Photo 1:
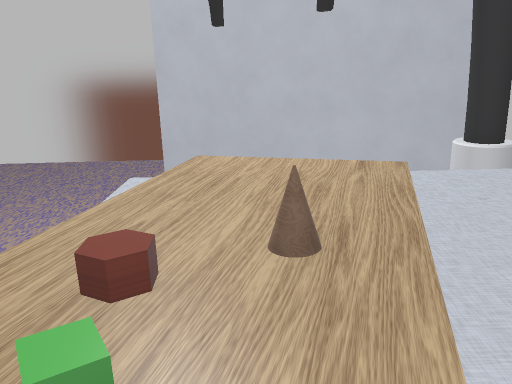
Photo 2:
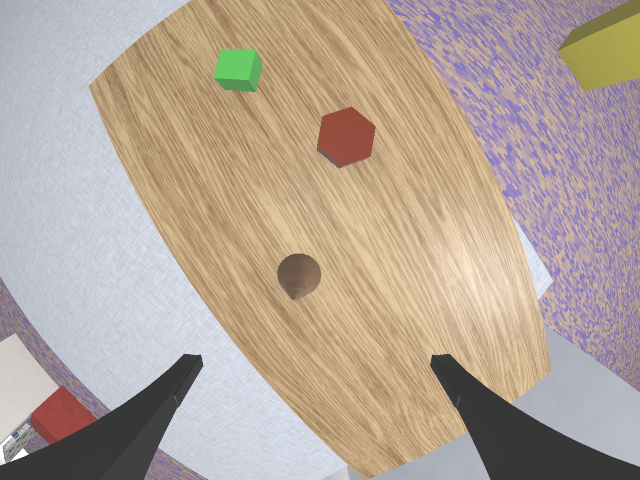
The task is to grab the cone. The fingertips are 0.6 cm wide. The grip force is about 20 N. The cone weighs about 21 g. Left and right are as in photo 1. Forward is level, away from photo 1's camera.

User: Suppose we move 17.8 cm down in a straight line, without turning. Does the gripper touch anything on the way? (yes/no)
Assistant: yes
